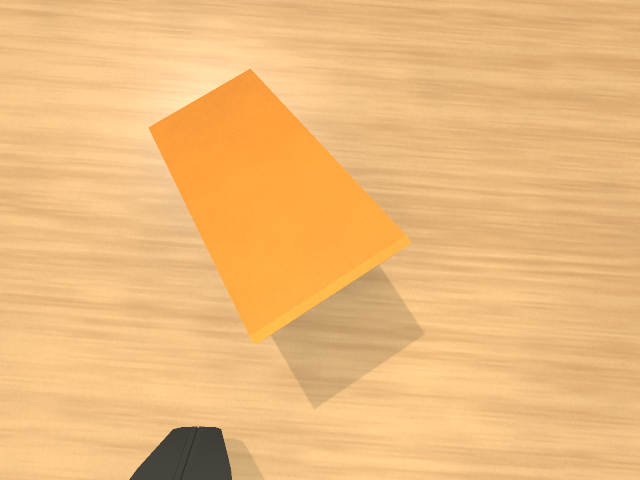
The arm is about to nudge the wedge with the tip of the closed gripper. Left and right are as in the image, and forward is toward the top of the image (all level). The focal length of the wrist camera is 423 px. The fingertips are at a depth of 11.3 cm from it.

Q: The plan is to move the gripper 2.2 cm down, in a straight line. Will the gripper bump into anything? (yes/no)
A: yes
